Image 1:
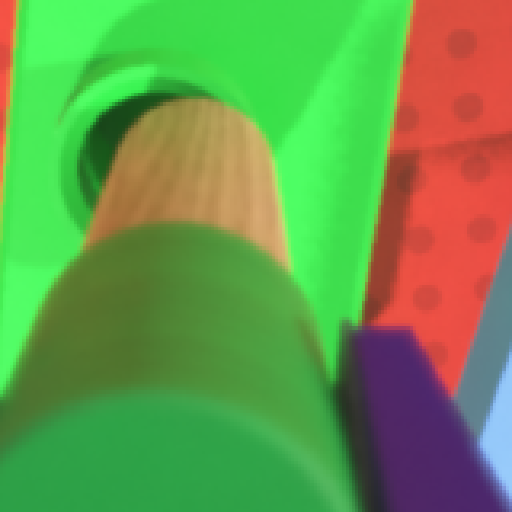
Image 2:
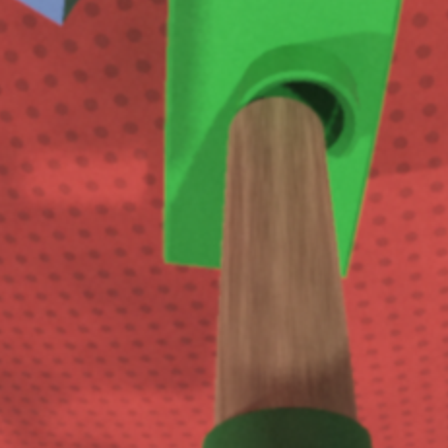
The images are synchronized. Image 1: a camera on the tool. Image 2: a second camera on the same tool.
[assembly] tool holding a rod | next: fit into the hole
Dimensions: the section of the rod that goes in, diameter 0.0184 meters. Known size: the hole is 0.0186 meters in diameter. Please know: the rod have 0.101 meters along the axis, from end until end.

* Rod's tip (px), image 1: (194, 179)
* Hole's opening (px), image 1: (156, 174)
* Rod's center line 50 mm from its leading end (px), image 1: (181, 302)
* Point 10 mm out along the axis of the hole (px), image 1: (155, 197)
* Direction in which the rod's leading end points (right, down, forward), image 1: [0.03, -0.27, 0.96]
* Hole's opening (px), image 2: (298, 126)
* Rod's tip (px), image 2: (276, 136)
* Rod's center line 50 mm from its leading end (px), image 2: (283, 350)
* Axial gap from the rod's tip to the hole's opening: 3 mm
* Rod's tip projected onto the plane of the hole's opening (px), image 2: (276, 127)
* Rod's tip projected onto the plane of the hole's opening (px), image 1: (194, 172)
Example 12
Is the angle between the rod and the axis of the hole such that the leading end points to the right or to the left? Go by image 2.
Left
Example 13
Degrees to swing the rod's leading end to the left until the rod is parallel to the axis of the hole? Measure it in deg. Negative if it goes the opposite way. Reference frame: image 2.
-2
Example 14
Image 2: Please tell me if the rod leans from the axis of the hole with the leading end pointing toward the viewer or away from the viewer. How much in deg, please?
Toward, 3°
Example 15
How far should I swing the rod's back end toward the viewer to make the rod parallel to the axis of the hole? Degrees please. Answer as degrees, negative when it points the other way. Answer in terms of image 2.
3
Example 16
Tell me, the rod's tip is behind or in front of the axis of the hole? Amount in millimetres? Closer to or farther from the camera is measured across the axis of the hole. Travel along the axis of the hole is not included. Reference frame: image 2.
0 mm
